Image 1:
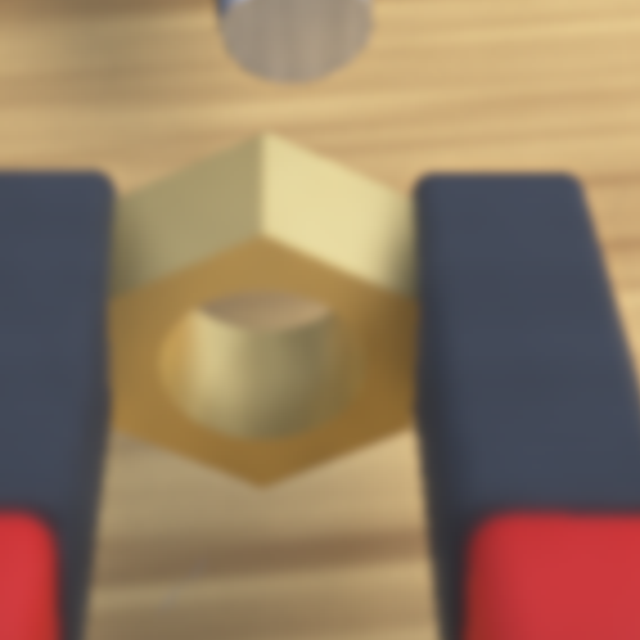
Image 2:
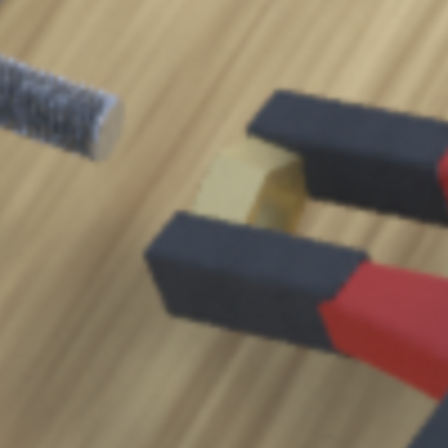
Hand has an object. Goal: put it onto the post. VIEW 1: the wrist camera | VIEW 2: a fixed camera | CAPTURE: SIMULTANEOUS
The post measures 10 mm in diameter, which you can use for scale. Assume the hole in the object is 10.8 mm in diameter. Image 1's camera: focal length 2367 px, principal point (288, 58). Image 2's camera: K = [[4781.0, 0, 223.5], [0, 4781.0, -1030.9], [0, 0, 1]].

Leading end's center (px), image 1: (263, 259)
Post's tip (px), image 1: (298, 28)
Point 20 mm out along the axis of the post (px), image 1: (346, 259)
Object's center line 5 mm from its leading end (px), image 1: (263, 321)
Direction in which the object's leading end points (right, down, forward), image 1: [0.00, -0.60, 0.80]
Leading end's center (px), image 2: (222, 197)
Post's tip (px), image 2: (111, 131)
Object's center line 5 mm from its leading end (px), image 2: (252, 210)
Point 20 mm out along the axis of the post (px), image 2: (238, 176)
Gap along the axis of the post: 1.98 cm
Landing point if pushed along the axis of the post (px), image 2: (96, 152)
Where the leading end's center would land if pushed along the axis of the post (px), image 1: (224, 29)
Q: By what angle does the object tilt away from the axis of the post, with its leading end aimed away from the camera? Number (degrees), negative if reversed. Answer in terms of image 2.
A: 8
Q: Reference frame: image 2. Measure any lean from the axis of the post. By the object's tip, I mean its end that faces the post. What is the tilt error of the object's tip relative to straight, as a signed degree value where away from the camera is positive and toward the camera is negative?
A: +8°
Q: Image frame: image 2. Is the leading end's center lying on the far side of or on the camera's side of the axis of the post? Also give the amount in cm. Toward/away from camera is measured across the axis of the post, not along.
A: 0.31 cm to the camera's side
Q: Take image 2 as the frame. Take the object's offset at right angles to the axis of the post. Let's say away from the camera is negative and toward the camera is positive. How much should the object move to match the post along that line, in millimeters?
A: -3.1 mm
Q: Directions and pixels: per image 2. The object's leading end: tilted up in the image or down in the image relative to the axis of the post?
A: Up
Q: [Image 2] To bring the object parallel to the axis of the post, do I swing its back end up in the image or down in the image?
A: Up
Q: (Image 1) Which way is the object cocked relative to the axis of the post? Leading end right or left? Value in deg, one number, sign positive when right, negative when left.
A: 6
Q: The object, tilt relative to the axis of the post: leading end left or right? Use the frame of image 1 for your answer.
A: Right
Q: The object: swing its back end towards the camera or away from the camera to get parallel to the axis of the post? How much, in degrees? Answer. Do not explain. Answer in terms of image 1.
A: 6° away
